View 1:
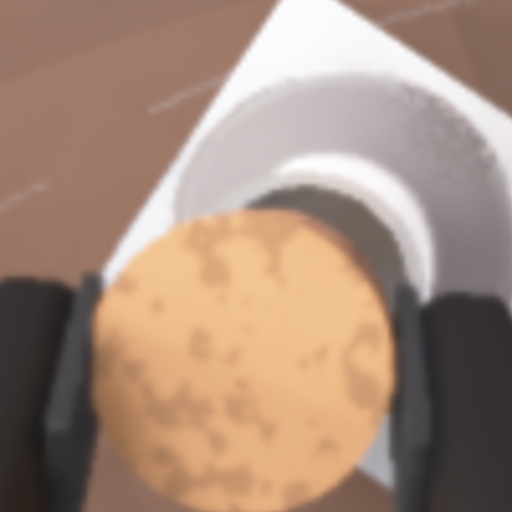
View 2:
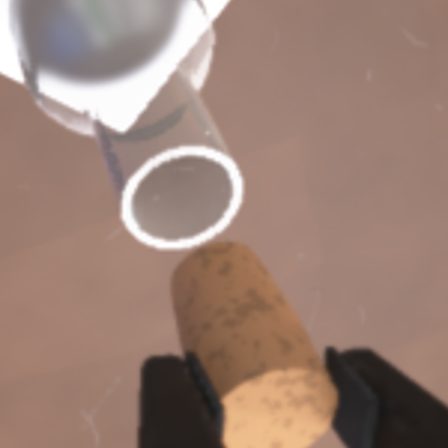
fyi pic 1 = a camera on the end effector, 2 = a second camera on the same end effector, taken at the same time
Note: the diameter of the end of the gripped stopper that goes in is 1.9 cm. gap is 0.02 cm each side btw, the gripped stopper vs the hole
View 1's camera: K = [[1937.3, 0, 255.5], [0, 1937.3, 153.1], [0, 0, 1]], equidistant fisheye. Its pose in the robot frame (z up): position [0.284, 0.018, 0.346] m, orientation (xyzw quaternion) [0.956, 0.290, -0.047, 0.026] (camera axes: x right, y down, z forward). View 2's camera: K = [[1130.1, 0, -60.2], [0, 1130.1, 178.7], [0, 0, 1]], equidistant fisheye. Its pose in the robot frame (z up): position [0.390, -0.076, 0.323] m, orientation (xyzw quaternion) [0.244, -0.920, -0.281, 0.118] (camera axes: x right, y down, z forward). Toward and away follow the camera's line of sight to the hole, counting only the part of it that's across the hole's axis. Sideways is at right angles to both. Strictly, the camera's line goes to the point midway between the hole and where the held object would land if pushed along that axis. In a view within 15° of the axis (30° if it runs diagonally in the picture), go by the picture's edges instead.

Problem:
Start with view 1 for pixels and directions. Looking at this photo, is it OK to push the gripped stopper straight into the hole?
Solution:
Yes. It's lined up and straight, so guide it straight in.
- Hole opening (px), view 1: (305, 288)
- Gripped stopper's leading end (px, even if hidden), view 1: (283, 314)
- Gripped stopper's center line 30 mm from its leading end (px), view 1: (242, 362)
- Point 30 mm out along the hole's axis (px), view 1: (274, 323)
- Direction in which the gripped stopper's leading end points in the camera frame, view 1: [0.11, -0.02, 0.99]
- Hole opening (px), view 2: (182, 199)
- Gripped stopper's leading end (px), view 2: (215, 278)
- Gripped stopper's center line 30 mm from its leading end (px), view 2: (269, 411)
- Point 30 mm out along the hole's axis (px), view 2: (228, 311)
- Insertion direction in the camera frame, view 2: [-0.08, -0.58, 0.81]
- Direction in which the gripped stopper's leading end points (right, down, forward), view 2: [-0.08, -0.57, 0.81]
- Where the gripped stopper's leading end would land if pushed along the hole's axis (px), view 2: (182, 198)
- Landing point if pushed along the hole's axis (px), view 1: (305, 289)
